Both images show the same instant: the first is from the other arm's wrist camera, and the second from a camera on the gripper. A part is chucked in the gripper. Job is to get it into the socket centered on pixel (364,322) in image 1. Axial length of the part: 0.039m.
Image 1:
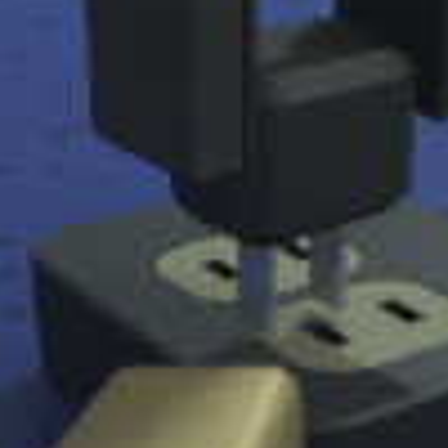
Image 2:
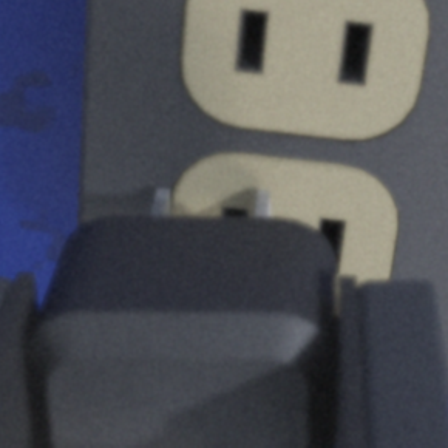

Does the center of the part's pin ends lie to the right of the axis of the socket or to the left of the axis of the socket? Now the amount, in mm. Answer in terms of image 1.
9.9 mm left
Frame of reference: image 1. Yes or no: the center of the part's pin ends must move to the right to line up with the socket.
Yes
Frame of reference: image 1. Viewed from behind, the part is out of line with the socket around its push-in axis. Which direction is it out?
Counterclockwise
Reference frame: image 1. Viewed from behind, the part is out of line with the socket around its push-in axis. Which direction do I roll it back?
Clockwise
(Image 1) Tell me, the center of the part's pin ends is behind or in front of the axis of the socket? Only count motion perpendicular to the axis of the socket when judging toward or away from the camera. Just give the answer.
In front
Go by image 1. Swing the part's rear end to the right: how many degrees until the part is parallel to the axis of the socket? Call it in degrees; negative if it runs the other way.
-2
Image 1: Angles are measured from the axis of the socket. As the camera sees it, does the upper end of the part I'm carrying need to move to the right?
No
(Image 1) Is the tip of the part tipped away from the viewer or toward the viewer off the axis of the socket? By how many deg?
1 deg away
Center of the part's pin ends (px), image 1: (292, 316)
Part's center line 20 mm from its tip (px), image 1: (293, 181)
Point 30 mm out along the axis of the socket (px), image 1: (361, 116)
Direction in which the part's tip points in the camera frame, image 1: [-0.06, 0.87, 0.48]
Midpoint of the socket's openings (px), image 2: (280, 241)
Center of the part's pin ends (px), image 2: (214, 209)
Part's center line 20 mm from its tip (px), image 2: (198, 305)
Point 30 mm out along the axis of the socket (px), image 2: (264, 391)
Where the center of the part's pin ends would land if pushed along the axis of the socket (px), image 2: (215, 202)
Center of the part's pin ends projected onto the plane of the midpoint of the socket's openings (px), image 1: (292, 327)
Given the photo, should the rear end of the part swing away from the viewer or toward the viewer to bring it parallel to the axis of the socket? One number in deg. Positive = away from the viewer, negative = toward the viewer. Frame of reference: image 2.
-2
